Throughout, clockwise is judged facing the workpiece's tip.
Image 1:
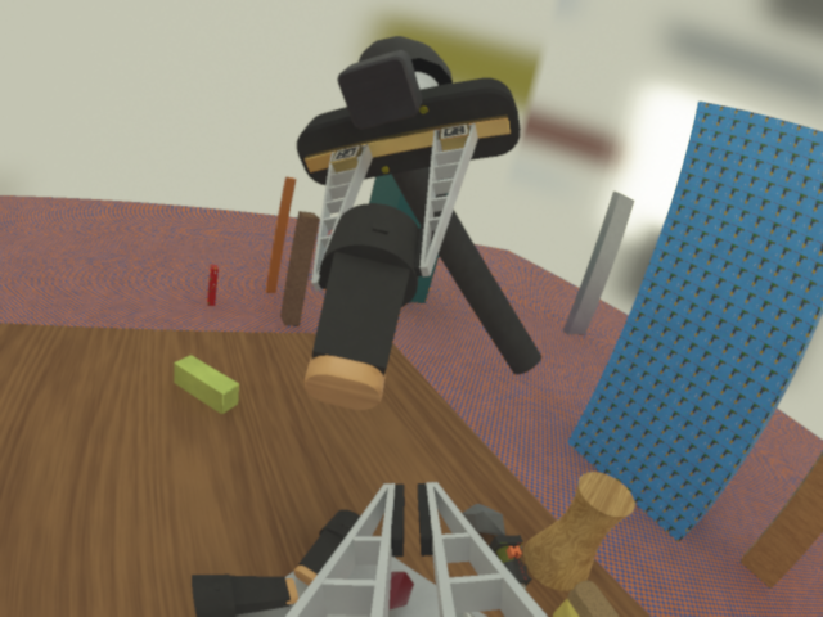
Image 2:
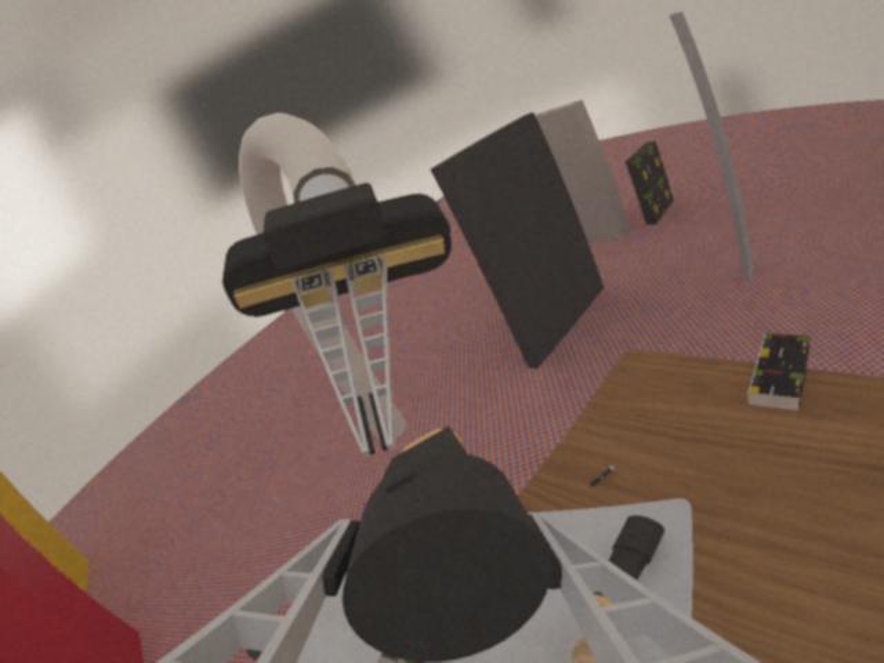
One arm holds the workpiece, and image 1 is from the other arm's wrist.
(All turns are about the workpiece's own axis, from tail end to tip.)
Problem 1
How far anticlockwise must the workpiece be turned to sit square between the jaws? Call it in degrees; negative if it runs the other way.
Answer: 29
